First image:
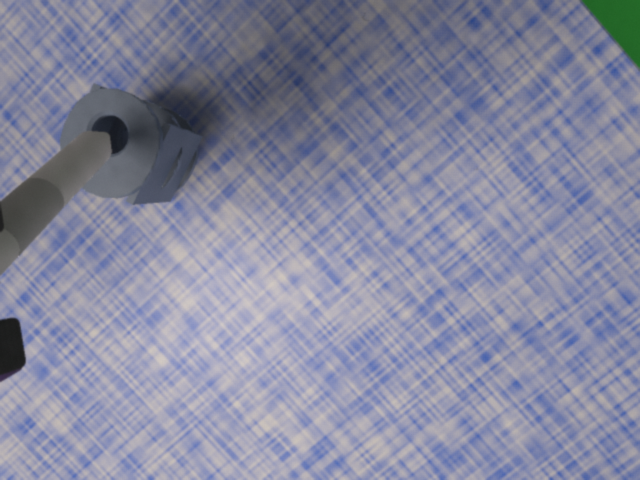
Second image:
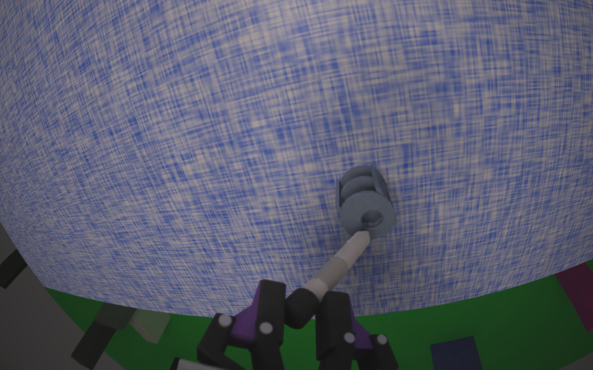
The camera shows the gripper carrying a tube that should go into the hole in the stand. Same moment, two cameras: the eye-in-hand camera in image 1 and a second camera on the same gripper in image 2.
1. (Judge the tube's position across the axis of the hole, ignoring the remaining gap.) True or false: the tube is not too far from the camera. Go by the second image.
False

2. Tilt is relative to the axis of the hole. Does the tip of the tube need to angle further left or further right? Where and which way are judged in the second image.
Further left

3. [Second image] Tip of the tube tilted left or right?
Right

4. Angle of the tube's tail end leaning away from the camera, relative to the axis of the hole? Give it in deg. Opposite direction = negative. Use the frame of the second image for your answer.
-16
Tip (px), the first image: (105, 136)
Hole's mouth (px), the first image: (108, 134)
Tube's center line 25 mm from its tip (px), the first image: (74, 166)
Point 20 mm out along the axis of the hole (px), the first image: (75, 127)
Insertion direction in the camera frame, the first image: [0.07, -0.11, 0.99]
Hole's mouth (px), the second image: (372, 220)
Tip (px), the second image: (367, 232)
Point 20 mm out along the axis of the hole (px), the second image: (374, 238)
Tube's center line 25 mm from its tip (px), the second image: (352, 249)
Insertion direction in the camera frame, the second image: [0.13, -0.48, 0.87]
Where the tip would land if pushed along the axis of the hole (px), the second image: (366, 223)
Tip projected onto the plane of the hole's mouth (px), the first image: (120, 139)

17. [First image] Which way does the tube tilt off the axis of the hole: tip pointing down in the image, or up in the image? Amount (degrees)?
26° up
